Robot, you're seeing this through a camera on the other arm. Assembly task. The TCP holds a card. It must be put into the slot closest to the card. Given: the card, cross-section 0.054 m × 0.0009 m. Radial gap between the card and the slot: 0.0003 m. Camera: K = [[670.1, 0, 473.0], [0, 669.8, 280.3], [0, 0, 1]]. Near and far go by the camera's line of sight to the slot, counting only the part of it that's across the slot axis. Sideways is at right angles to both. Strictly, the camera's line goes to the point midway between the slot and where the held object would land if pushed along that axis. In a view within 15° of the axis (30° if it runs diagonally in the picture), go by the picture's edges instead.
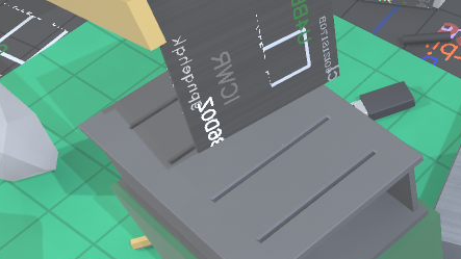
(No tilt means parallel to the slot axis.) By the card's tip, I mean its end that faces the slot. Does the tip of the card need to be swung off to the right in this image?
Yes.

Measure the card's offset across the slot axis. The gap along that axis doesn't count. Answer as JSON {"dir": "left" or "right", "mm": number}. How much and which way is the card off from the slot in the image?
{"dir": "left", "mm": 6.2}

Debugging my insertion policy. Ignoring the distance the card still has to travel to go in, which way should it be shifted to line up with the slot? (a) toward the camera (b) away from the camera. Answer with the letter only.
a

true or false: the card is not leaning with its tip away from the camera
true
